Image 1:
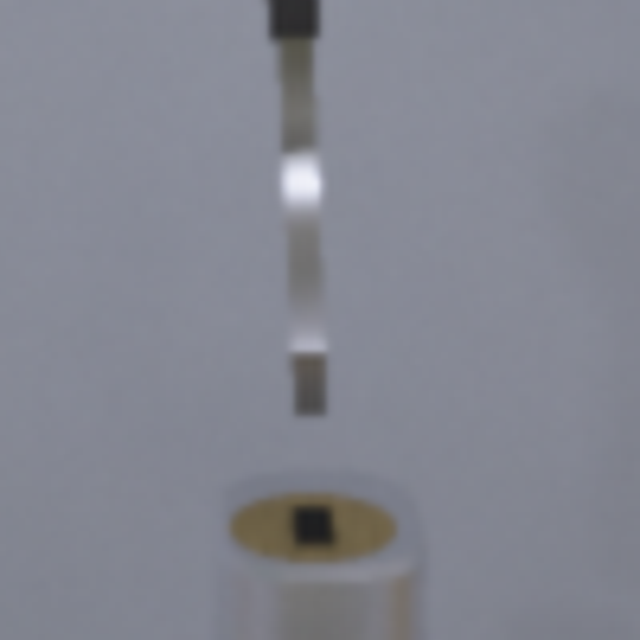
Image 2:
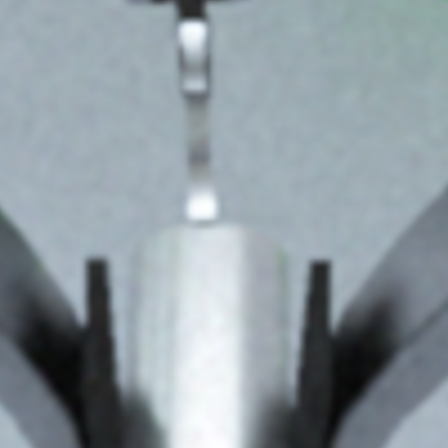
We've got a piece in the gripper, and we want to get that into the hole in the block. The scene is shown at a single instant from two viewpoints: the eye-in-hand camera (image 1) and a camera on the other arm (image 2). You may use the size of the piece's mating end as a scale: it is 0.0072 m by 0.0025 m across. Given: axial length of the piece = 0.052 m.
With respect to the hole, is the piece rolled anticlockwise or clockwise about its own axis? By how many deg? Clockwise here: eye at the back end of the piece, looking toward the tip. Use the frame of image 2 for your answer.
3° clockwise
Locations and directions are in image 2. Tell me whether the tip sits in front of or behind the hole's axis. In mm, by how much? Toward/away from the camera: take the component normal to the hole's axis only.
1.2 mm behind
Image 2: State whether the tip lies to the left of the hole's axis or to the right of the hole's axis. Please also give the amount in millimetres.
0.2 mm left
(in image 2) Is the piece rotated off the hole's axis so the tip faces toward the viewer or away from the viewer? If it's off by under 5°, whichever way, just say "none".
none
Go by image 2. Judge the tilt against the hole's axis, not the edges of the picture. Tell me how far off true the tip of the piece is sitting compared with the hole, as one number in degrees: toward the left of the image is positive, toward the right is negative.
-3°
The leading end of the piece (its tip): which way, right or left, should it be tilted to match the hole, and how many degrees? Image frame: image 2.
Left, 3°
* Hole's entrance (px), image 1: (312, 527)
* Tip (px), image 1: (311, 410)
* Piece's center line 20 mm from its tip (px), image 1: (300, 160)
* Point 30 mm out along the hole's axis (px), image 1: (317, 155)
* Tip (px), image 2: (203, 228)
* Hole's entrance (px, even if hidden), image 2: (203, 282)
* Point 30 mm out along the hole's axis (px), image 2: (207, 90)
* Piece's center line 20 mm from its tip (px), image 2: (196, 103)
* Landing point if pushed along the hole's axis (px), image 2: (201, 291)
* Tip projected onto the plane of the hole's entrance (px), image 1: (309, 521)
